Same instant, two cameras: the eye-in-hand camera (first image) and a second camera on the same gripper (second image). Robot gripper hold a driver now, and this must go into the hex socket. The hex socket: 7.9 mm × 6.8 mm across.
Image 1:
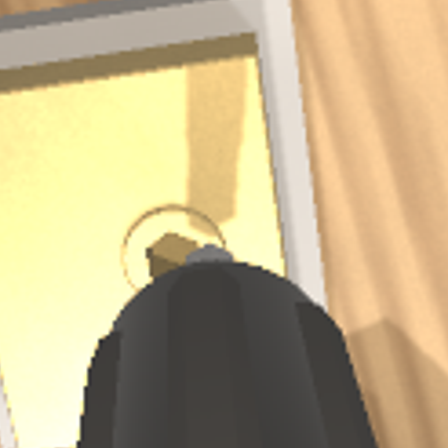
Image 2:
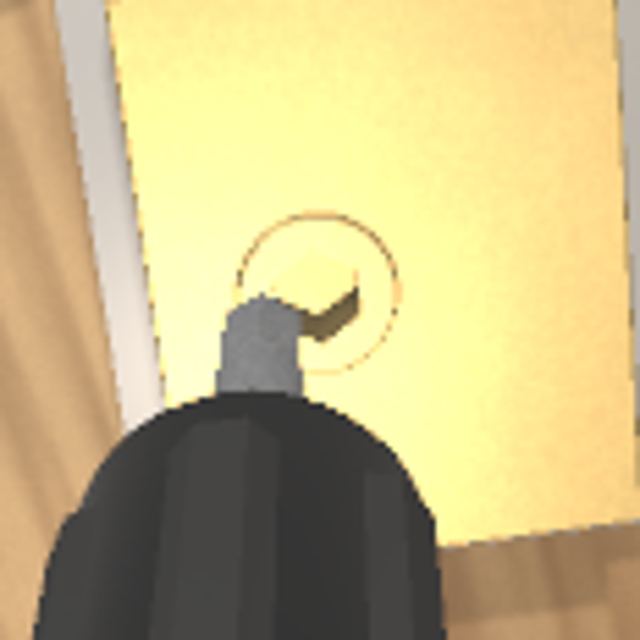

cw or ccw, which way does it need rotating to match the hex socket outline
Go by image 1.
ccw
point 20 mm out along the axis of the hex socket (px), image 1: (168, 324)

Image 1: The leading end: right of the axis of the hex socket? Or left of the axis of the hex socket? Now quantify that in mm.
right, 5 mm
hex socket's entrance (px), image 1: (174, 259)

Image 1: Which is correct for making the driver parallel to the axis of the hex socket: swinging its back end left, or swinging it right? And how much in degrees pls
left, 2°

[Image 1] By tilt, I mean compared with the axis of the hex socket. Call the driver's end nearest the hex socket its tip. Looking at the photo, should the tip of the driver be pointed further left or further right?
It should be pointed further right.
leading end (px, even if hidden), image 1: (210, 268)
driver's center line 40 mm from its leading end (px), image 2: (251, 571)

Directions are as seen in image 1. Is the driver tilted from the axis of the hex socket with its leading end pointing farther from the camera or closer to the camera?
farther
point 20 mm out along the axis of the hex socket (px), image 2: (328, 375)
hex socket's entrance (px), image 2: (317, 297)
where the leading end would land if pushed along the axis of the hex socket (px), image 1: (211, 251)
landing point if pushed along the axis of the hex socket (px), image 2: (260, 311)
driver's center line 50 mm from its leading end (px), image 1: (223, 418)

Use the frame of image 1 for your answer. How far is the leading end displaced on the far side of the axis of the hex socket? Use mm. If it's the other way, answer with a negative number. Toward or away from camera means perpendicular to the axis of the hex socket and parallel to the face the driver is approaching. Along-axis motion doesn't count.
-1

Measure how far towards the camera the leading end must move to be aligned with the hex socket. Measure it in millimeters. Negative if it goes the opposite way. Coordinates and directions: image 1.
-1
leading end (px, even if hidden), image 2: (261, 331)
